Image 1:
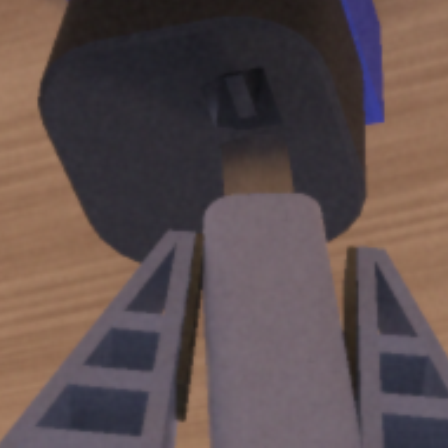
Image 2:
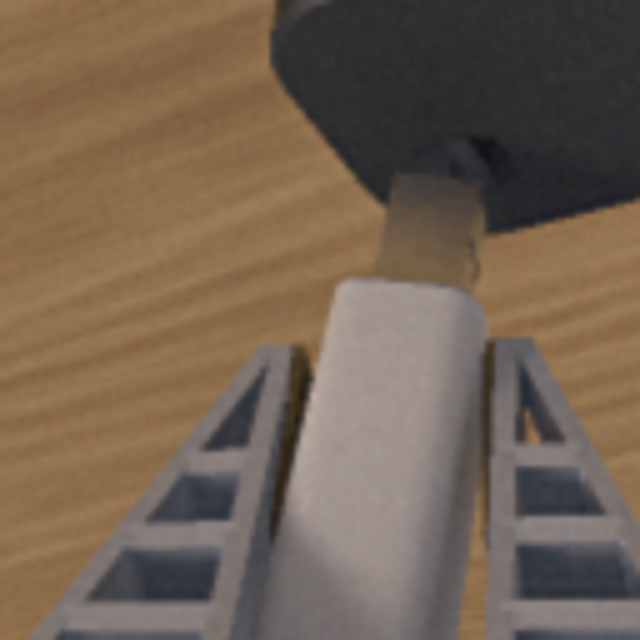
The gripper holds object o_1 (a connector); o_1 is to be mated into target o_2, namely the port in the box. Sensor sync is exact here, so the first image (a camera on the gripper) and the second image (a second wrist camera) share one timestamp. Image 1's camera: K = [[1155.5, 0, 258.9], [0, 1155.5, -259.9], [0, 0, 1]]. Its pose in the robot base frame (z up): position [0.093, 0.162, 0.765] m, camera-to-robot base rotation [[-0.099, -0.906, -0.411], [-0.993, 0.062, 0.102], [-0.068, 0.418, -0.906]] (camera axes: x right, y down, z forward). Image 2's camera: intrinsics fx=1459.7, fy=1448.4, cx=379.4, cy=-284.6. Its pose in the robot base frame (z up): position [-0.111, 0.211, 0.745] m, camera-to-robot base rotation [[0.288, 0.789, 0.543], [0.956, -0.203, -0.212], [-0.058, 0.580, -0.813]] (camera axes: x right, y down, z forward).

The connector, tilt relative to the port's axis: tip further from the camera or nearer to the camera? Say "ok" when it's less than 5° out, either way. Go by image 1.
ok
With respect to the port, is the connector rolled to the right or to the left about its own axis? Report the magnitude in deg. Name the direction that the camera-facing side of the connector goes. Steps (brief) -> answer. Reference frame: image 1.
Across its tip, its midline runs from [219, 161] to [283, 160]
Matched to the port, that would run from [221, 169] to [282, 152]
So it's rolled about 19° to the right
Answer: 19° right
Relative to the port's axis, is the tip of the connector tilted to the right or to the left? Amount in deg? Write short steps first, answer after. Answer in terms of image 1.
Tip at [251, 160]
30 mm back along its center line: [277, 399]
If it were straight, that would be at [227, 406]
The difference has a component of 48.8 px to the right
At about 10.99 px/mm, that's 48.8 / 10.99 = 4.4 mm
Its tail end leans asin(4.4 / 30) = 8° that way, so its tip points to the left
Answer: 8° left
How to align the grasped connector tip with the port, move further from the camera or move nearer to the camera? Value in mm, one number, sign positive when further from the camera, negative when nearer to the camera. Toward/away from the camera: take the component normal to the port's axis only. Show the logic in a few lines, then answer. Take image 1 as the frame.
Image 1: tip at [251, 160], port at [240, 101]
Image 2: tip at [442, 199], port at [469, 167]
Let g be the gap along the axis, d the offset away from image 1's camera, and s the offset to the right in image 1
s ≈ 2.1 mm
In image 1 it looks 6.3 mm out along the axis: 0.67 g + 0.74 d - 0.01 s = 6.3
In image 2 it looks 2.8 mm out along the axis: 0.8 g - 0.6 d + 0.05 s = 2.8
Solving: g = 5.8 mm, d = 3.3 mm
Answer: -3.3
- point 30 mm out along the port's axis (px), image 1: [214, 323]
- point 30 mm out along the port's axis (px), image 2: [466, 492]
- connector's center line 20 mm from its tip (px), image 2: [399, 420]
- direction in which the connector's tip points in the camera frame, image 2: [0.20, -0.62, 0.76]
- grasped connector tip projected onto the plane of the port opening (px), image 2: [444, 145]
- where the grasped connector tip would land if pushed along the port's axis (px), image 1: [255, 124]
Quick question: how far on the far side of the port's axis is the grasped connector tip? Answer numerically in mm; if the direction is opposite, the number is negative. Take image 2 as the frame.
-3.0
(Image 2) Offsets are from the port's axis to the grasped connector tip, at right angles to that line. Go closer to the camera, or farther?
Farther.
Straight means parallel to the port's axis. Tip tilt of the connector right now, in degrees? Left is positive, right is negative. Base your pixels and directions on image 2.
-8°
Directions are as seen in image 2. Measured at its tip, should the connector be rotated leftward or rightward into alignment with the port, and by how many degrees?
Leftward, 8°
